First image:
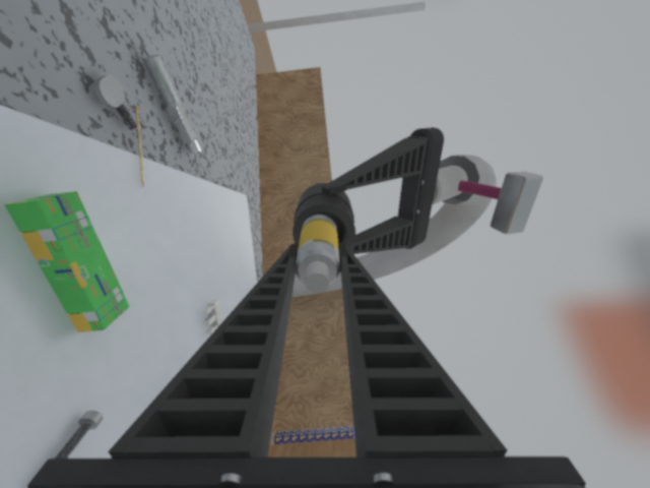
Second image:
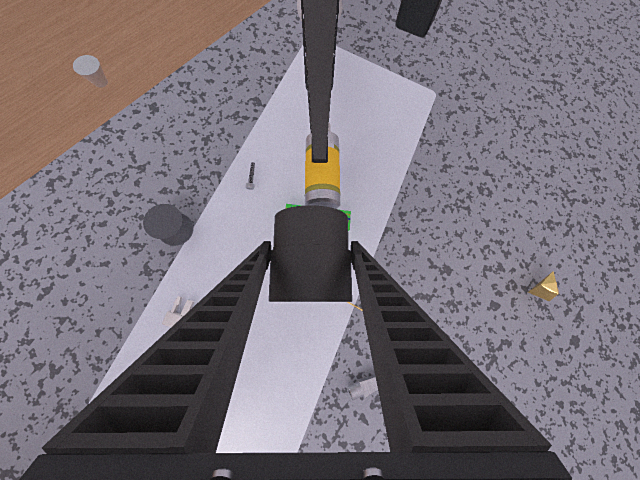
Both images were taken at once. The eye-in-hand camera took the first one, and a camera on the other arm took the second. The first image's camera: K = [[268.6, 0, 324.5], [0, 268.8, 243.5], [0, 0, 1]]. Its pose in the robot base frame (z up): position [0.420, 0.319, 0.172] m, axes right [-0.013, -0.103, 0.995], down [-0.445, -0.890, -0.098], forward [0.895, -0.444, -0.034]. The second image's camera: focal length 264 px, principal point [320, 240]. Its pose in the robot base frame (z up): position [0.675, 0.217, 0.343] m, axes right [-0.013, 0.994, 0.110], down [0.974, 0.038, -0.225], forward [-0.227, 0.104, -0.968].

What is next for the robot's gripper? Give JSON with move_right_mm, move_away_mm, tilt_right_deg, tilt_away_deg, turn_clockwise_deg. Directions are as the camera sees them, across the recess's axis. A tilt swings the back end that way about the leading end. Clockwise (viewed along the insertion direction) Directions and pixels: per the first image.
{"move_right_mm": 3.9, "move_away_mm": 7.9, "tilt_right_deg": 0, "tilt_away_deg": 0, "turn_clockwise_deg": 0}
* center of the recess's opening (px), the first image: [324, 234]
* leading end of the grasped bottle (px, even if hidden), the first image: [319, 230]
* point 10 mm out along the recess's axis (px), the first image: [324, 239]
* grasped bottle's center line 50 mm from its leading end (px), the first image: [317, 264]
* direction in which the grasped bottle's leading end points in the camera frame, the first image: [0.00, -0.46, 0.89]
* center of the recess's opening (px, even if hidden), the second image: [311, 218]
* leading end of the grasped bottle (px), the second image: [322, 207]
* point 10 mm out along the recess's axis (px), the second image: [311, 205]
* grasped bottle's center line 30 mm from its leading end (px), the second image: [322, 170]
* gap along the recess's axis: 9.7 mm
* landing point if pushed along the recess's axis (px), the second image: [322, 220]
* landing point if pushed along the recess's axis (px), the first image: [319, 225]
